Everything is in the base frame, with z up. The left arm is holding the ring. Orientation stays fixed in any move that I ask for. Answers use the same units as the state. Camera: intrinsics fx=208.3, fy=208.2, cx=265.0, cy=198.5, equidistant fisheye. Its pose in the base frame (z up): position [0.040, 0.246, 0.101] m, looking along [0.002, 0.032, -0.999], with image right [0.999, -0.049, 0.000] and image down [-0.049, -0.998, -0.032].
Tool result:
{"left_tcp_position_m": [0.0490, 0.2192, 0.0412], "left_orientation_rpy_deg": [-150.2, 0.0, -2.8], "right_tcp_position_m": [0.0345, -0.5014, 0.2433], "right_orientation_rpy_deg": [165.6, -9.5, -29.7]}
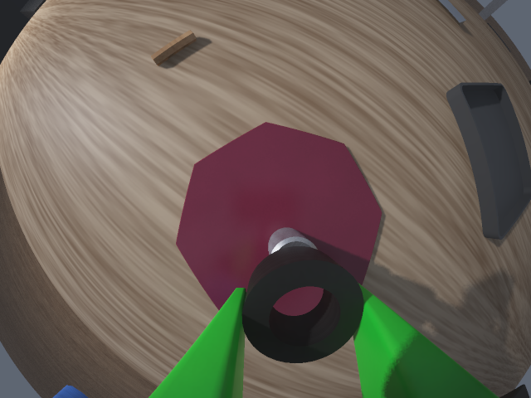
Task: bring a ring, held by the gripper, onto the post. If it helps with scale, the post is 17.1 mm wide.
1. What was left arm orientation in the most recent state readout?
[-150.2, 0.0, -2.8]
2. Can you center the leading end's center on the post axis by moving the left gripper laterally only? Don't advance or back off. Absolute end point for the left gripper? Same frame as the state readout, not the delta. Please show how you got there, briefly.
Now at [0.0490, 0.2192, 0.0412]
Move by [0.0002, 0.0099, 0.0000]
x: 0.0490 + 0.0002 = 0.0492
y: 0.2192 + 0.0099 = 0.2291
z: 0.0412 + 0.0000 = 0.0412
Final answer: [0.0492, 0.2291, 0.0412]
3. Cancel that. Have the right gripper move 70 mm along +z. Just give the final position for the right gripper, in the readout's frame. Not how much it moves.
[0.0345, -0.5014, 0.3133]
